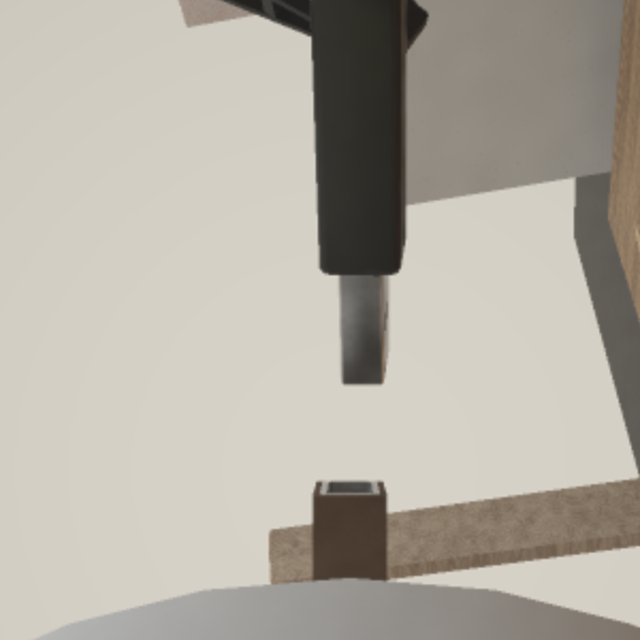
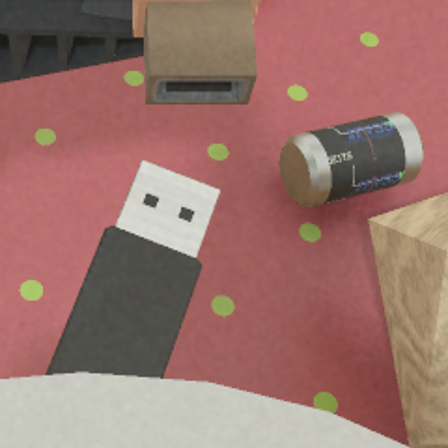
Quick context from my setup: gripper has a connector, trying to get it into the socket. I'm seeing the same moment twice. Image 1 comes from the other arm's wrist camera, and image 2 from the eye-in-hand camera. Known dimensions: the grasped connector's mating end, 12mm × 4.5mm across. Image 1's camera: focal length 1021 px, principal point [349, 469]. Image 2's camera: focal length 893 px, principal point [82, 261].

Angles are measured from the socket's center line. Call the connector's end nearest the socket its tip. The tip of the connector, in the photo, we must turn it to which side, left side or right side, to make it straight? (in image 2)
left
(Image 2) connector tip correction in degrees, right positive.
-20.6
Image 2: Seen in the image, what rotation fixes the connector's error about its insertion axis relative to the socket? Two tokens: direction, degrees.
anticlockwise 5.4
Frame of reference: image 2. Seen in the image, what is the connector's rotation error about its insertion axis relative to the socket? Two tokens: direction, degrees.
clockwise 5.4
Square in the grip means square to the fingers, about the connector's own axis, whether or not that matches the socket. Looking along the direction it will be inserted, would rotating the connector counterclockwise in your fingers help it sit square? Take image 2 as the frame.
Yes
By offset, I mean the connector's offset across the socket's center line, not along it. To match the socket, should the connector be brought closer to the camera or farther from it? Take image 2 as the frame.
Closer
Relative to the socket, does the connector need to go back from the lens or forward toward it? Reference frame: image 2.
Forward toward the lens, 1.3 mm.
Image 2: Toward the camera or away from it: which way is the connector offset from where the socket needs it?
Away
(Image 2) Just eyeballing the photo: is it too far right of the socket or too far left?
It's too far left.
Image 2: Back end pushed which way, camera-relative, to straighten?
Away from the camera.
